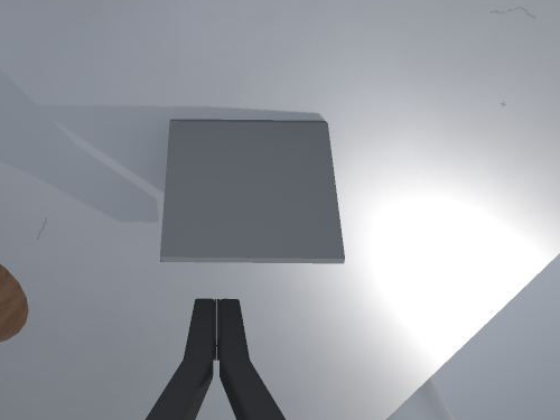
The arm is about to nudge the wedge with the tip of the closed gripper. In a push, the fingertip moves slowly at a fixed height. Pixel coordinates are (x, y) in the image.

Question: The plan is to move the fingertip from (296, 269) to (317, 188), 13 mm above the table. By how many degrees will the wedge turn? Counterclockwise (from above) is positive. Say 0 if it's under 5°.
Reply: 29
